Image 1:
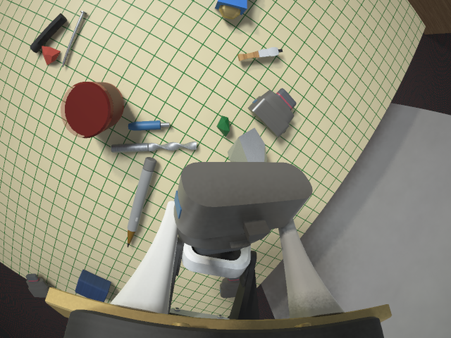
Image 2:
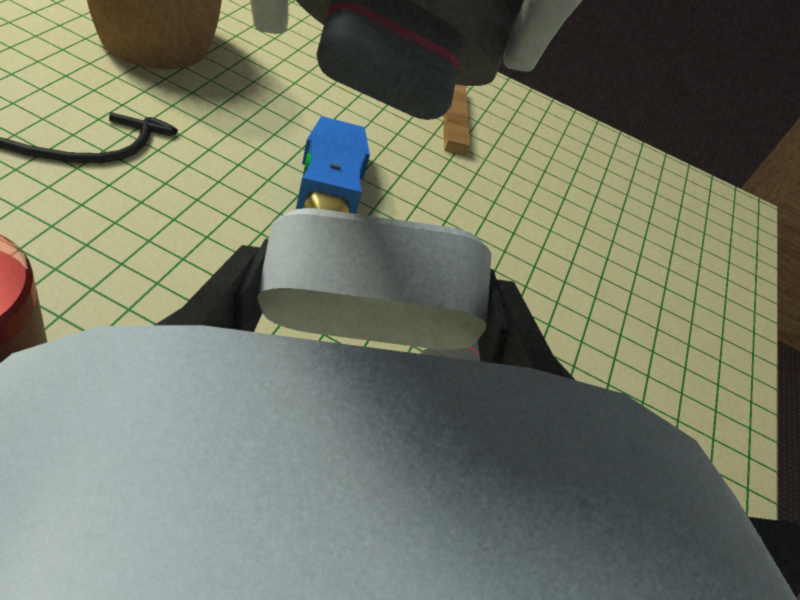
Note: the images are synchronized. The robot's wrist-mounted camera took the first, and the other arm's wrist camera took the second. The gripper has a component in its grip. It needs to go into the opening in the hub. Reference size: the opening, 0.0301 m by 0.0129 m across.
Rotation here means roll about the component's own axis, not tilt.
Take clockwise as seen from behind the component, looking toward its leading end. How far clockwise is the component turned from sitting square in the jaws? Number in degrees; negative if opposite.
-18
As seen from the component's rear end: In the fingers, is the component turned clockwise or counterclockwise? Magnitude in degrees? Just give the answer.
counterclockwise, 18°
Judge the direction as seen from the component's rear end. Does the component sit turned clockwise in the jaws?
no
